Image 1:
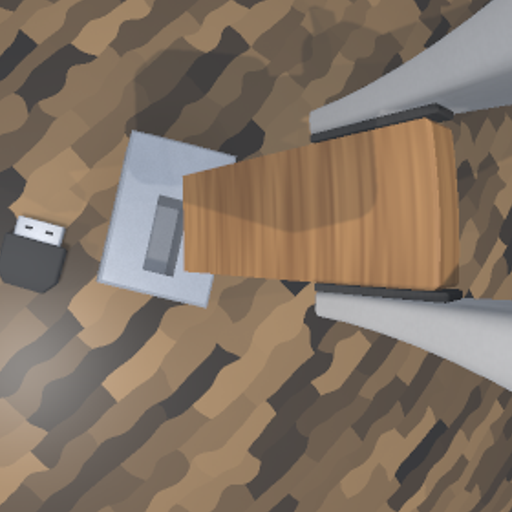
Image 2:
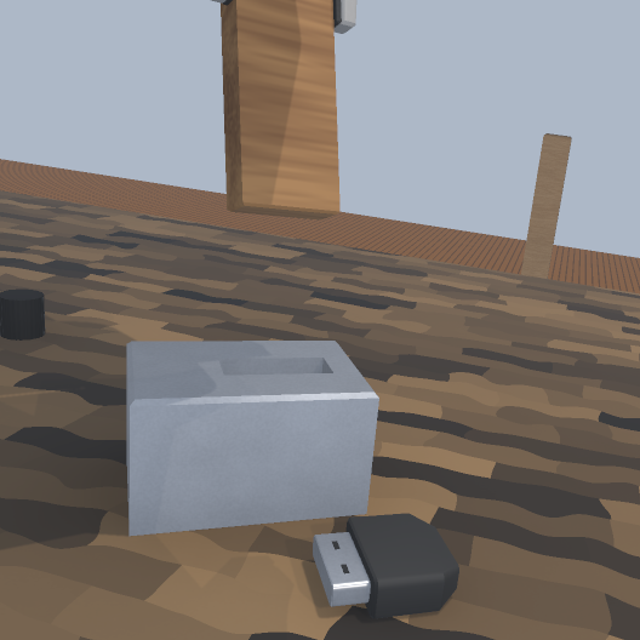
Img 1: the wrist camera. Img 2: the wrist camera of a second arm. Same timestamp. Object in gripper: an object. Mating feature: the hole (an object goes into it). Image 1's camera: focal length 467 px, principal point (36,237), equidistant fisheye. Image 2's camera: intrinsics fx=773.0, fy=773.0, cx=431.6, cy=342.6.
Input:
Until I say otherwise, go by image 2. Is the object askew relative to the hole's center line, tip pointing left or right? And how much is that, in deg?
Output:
5.4° right
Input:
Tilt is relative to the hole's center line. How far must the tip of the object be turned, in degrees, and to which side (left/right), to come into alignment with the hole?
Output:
5.4 degrees, left
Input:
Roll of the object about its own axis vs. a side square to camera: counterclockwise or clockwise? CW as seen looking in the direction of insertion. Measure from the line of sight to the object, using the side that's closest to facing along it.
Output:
Counterclockwise
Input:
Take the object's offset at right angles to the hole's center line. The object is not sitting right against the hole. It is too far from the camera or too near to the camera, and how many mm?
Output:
Too far from the camera, by 2 mm.
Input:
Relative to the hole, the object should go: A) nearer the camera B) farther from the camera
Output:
A
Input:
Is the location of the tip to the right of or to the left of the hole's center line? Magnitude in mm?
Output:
0 mm
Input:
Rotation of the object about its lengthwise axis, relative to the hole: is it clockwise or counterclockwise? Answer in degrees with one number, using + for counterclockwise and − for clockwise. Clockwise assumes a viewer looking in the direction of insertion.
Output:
14.5
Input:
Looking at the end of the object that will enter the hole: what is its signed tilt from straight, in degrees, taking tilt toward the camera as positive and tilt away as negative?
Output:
20.9°
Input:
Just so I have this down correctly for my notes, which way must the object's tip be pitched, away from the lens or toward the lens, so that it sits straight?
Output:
Away
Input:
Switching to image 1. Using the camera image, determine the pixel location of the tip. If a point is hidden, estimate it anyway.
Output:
(196,223)
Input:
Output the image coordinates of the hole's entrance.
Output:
(166,235)
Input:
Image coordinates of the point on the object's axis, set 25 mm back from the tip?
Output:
(250,219)
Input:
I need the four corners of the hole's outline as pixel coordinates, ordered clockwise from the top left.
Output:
(159,194), (189,202), (173,277), (142,269)
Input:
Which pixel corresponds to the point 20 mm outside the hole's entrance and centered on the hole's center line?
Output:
(175,230)
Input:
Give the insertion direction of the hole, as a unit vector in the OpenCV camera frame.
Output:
[0.11, 0.09, 0.99]
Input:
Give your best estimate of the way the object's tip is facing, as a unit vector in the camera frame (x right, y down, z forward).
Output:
[-0.26, 0.02, 0.97]
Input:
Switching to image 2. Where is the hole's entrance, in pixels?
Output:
(276,365)
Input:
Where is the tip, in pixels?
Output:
(284,213)
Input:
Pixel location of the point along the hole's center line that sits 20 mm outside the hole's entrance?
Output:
(280,298)
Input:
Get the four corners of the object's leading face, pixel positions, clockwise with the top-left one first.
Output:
(230,212), (244,205), (336,214), (320,220)
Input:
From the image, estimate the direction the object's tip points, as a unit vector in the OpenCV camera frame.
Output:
[0.04, 1.00, -0.02]
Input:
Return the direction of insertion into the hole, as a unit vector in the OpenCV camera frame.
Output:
[-0.12, 0.94, 0.31]
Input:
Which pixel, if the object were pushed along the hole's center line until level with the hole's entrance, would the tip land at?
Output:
(275,363)
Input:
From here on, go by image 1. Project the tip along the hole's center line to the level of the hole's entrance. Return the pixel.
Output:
(171,236)
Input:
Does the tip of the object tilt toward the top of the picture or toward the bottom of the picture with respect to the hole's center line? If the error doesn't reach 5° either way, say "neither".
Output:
neither
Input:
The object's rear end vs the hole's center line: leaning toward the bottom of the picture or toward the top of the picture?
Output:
Down
